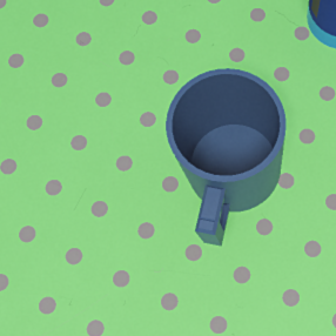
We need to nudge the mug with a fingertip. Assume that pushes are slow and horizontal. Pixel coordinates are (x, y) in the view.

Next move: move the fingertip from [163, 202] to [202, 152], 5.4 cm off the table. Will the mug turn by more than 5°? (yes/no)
yes
